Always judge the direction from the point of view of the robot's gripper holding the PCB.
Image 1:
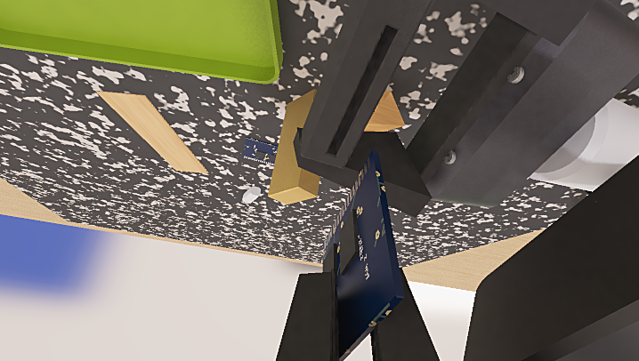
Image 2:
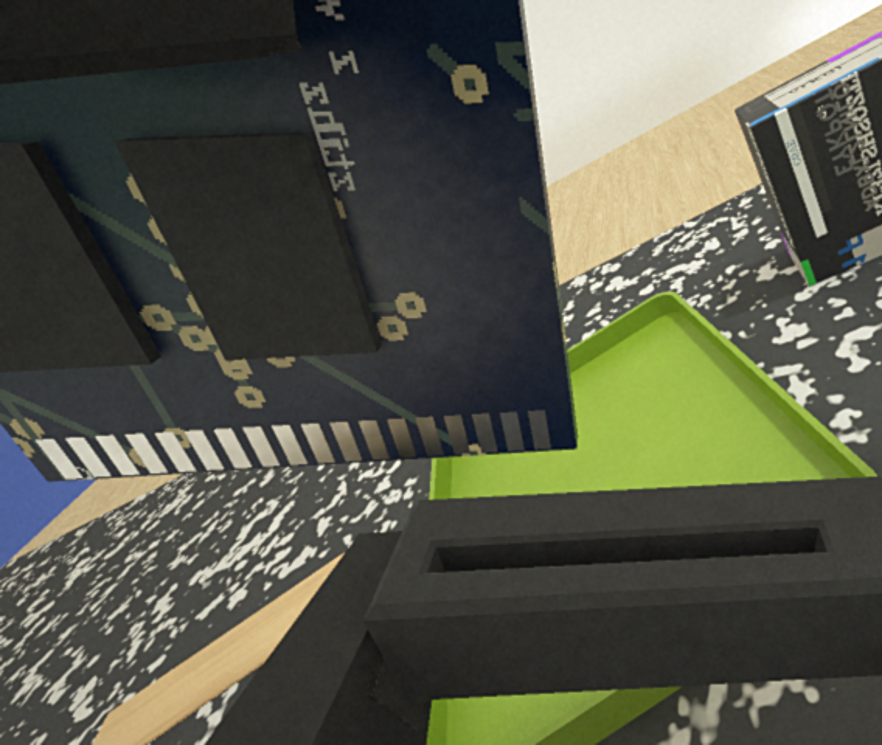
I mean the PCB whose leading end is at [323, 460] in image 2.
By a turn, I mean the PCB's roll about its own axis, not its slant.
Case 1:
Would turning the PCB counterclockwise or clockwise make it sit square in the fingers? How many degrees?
counterclockwise, 24°

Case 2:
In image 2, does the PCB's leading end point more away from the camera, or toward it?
away

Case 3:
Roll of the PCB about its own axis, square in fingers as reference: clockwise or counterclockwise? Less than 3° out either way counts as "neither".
clockwise
